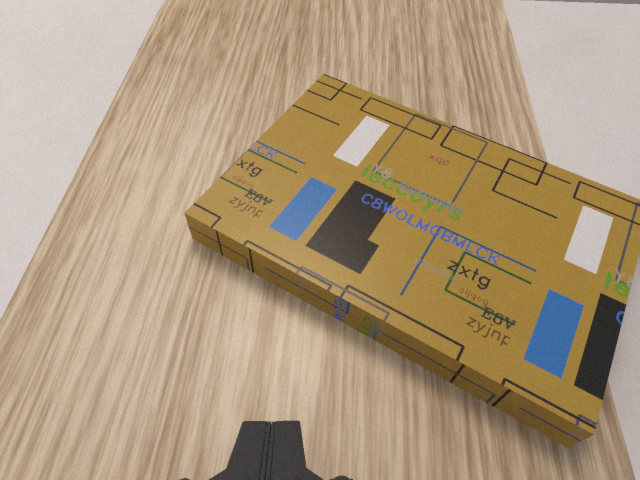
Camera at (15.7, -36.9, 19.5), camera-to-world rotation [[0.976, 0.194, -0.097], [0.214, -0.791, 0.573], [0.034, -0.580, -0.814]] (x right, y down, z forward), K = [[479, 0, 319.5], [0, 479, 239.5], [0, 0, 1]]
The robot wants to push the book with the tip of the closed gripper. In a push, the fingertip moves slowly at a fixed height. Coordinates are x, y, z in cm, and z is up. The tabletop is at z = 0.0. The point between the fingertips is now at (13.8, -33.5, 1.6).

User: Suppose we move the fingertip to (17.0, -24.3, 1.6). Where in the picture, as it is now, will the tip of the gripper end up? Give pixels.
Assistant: (395, 255)

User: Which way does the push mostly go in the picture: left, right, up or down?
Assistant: up

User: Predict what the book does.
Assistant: It slides along with almost no turn.
